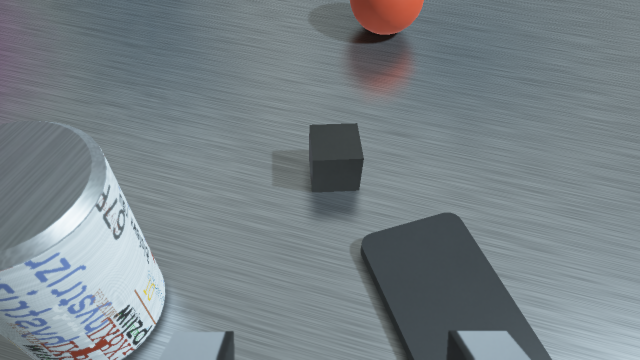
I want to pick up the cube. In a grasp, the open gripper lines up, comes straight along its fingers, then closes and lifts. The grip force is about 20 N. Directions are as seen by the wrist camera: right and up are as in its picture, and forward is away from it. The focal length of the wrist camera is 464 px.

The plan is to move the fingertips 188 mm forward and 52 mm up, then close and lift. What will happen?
It's held firmly, and lifts cleanly.
